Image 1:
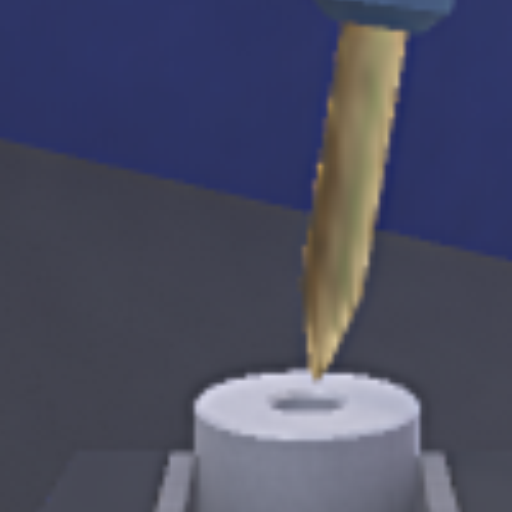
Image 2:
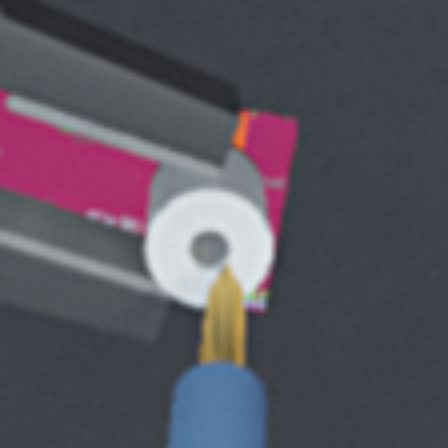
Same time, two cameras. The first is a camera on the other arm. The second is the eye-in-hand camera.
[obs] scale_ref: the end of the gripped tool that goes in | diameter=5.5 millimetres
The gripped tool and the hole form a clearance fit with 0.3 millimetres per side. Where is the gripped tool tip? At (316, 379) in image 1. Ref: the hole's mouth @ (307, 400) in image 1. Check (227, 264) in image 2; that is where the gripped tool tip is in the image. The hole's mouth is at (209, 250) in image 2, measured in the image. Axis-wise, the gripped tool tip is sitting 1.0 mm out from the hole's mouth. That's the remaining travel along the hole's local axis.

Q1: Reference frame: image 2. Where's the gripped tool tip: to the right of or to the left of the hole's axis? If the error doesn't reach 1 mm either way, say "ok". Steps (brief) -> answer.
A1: Leading end at (227, 264), hole at (209, 250)
Gap along the axis ≈ 1.0 mm
Pushed straight in, it lands at (227, 261)
Its miss has a component of 17.2 px to the right
Scale that way ≈ 6.55 px/mm
Offset = 17.2 / 6.55 = 2.6 mm
=> Right
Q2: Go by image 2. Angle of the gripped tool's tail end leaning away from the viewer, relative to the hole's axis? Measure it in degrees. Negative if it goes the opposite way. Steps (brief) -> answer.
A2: If it were straight, the gripped tool would be seen about 24° from end-on
It's seen about 32° from end-on
Its tail end leans 32 - 24 = 8° away from the viewer, so its leading end points toward the viewer
=> 8
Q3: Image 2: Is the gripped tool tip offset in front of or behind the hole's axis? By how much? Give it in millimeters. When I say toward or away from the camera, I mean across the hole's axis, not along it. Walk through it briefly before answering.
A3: Image 2: leading end at (227, 264), hole at (209, 250)
Image 1: leading end at (316, 379), hole at (307, 400)
Let g be the gap along the axis, d the offset away from image 2's camera, and s the offset to the right in image 2
s ≈ 2.6 mm
In image 2 it looks 2.2 mm out along the axis: 0.39 g + 0.92 d - 0.02 s = 2.2
In image 1 it looks 1.9 mm out along the axis: 0.96 g + 0.12 d + 0.26 s = 1.9
Solving: g = 1.0 mm, d = 2.0 mm
=> Behind, 2.0 mm
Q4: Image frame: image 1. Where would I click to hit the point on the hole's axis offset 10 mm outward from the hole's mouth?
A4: (307, 286)
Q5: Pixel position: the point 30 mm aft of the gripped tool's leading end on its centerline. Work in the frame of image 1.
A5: (372, 37)
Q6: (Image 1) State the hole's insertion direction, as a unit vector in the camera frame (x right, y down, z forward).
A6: [0.00, 0.97, 0.23]
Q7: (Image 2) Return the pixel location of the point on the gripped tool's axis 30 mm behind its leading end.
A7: (220, 384)
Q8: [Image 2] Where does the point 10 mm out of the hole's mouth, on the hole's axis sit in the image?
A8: (210, 277)
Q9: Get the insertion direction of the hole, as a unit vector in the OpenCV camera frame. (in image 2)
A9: [-0.02, -0.49, 0.87]
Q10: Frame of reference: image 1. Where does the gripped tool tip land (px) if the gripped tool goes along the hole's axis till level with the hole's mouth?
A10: (316, 390)
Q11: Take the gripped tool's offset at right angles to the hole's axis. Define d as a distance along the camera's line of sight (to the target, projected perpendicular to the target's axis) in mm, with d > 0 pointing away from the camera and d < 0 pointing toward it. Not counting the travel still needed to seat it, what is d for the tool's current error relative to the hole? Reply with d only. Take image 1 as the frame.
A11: 3.2
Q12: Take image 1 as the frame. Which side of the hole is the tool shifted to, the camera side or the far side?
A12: The far side, 3.2 mm.
